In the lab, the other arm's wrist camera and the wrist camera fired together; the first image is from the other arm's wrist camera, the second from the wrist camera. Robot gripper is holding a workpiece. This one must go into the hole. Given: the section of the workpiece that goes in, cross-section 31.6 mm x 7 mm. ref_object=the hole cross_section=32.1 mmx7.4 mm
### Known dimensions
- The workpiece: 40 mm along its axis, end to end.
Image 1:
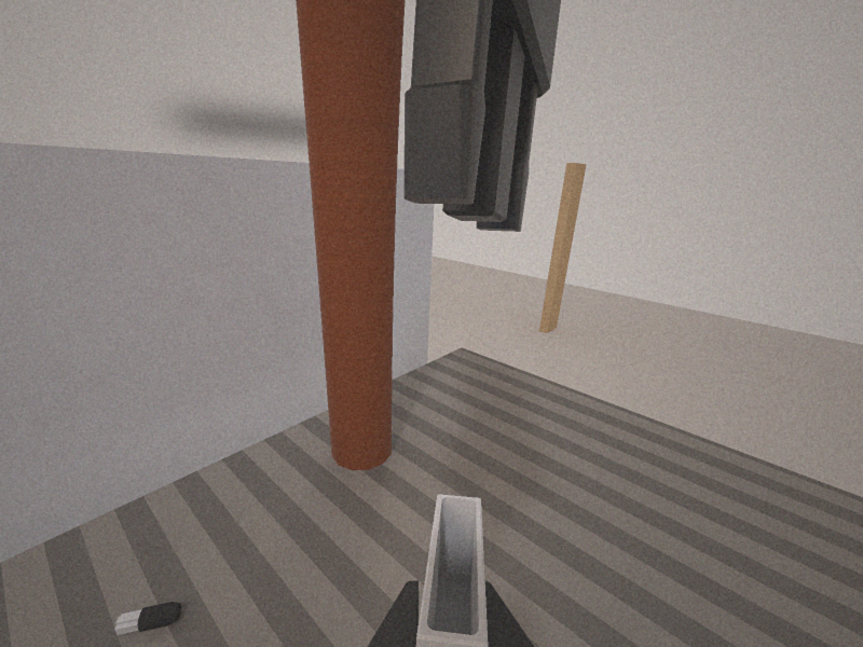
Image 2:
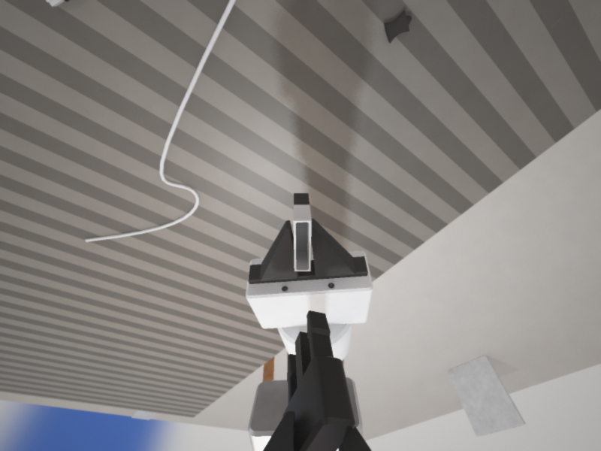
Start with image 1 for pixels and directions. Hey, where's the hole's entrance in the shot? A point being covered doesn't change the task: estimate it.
(456, 550)
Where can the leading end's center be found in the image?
(475, 218)
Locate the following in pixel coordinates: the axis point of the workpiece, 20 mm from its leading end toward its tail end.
(491, 50)
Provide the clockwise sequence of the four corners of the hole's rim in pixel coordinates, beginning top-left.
(442, 496), (475, 499), (479, 636), (426, 629)
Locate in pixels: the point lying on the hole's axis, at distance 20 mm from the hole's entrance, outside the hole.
(462, 448)
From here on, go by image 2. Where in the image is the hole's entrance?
(302, 247)
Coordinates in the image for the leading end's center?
(305, 337)
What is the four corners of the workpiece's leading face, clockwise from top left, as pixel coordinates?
(308, 310), (326, 313), (302, 360), (287, 358)
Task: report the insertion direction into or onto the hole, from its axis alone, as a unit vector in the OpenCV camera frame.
[-0.01, -0.49, 0.87]
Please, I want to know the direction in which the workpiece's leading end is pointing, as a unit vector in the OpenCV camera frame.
[-0.06, -0.49, 0.87]
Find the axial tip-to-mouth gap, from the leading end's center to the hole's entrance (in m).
0.057 m
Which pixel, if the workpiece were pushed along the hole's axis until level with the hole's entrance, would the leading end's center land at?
(302, 258)
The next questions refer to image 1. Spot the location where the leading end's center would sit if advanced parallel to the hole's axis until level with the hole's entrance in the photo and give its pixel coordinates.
(454, 583)
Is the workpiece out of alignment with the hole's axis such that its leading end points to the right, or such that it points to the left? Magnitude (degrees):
left, 2°
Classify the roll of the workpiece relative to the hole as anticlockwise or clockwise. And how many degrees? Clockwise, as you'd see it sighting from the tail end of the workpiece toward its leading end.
clockwise, 18°
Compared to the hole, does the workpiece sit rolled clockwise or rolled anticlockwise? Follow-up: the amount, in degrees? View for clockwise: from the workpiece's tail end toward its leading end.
clockwise, 18°
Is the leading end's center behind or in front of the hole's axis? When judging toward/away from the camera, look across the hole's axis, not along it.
in front
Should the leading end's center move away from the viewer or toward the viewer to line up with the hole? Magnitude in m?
away, 0.007 m
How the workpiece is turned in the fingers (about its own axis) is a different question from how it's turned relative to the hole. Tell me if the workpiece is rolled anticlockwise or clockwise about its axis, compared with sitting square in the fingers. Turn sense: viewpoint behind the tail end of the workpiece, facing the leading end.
clockwise
